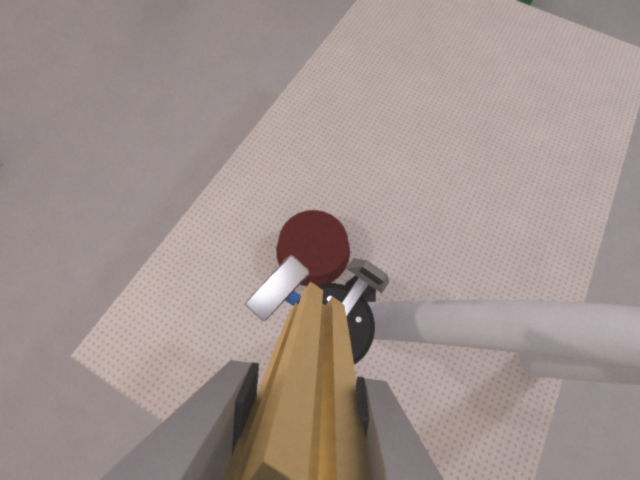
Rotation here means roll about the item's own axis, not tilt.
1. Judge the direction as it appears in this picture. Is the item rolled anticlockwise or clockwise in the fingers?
clockwise
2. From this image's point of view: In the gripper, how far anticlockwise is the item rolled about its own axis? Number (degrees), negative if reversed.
-27
